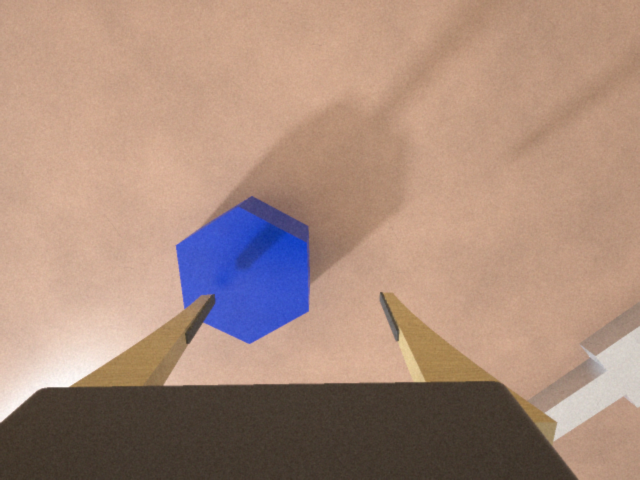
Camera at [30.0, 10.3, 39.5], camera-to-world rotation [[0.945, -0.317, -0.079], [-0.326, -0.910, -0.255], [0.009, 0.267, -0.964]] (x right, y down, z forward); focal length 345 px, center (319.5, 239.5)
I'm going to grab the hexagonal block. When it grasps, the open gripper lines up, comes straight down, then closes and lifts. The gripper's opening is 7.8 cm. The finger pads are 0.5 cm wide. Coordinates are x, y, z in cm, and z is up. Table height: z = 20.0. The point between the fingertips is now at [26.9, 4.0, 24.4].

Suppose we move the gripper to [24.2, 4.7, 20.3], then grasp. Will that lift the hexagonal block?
Yes.
